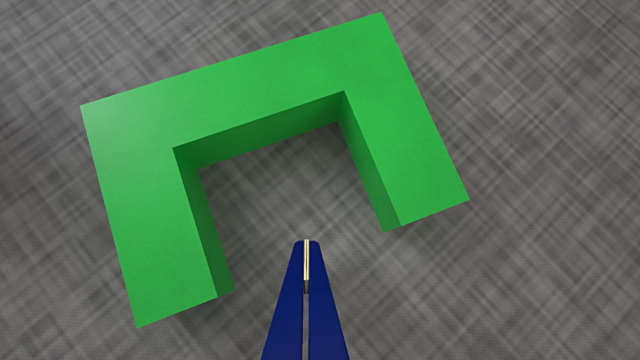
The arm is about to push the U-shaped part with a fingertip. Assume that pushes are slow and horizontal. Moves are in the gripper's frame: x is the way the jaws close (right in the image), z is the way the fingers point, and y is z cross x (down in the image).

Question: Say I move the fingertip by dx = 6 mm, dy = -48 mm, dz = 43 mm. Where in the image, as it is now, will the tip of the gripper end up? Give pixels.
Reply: [325, 74]

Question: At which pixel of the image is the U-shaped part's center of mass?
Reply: [270, 145]

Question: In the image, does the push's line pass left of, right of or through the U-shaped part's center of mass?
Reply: Right of it

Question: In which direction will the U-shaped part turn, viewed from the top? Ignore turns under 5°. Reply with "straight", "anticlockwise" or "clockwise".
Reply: anticlockwise
